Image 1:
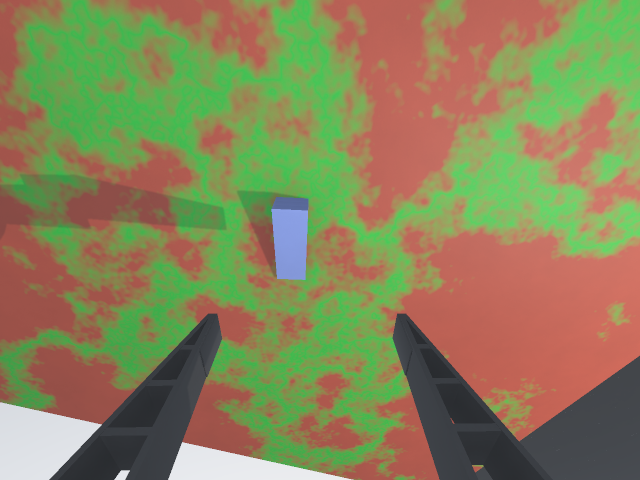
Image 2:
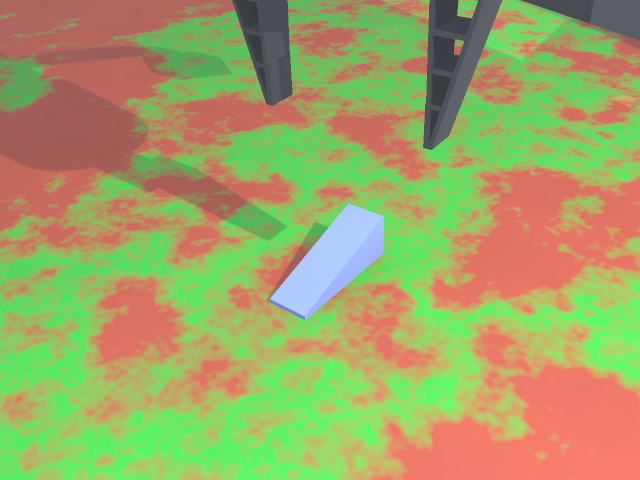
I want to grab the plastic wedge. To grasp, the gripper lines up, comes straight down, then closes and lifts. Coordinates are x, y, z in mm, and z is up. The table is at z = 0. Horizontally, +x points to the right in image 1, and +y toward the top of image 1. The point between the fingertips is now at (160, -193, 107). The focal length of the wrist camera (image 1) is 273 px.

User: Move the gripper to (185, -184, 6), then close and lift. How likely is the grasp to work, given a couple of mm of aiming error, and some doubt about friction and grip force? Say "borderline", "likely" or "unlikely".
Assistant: unlikely

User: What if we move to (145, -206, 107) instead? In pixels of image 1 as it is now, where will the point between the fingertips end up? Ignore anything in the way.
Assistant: (280, 343)

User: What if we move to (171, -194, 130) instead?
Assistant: (331, 363)

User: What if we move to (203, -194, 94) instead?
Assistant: (381, 309)

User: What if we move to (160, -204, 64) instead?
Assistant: (309, 292)
